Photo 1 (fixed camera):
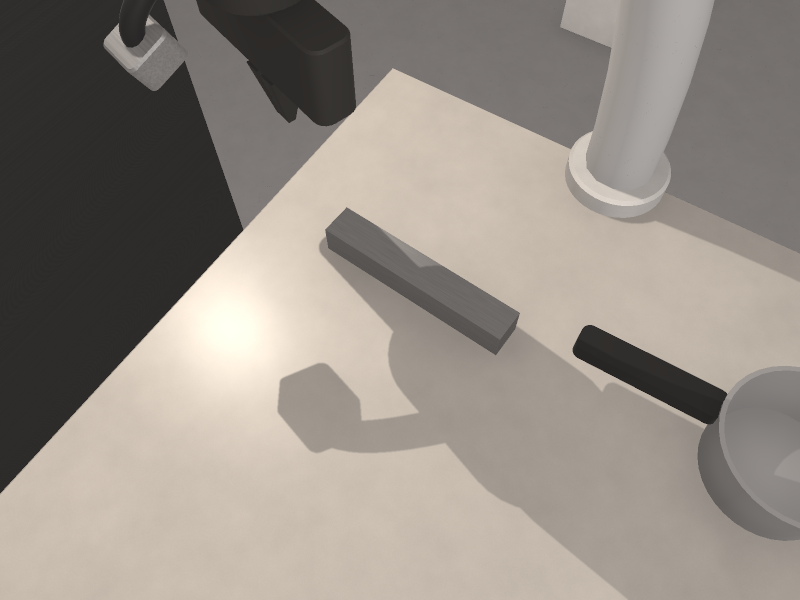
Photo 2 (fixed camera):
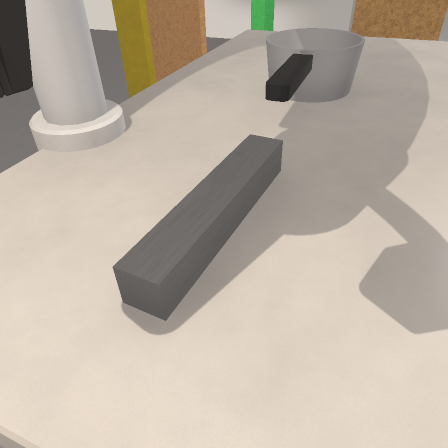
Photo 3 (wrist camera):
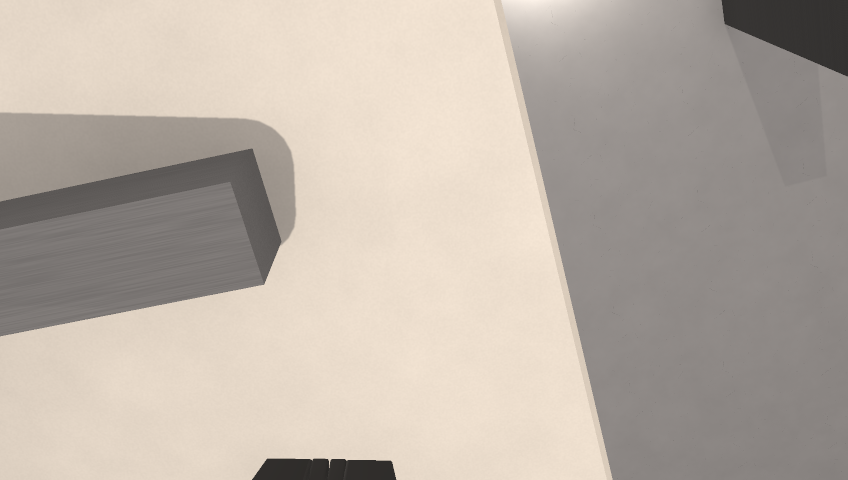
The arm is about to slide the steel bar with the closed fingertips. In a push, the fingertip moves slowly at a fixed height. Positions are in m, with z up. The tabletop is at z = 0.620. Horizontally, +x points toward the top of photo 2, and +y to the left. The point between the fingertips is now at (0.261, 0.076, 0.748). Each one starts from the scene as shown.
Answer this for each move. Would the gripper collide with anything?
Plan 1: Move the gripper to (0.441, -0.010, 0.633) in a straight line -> Yes.
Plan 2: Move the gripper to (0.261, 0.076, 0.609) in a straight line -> Yes.
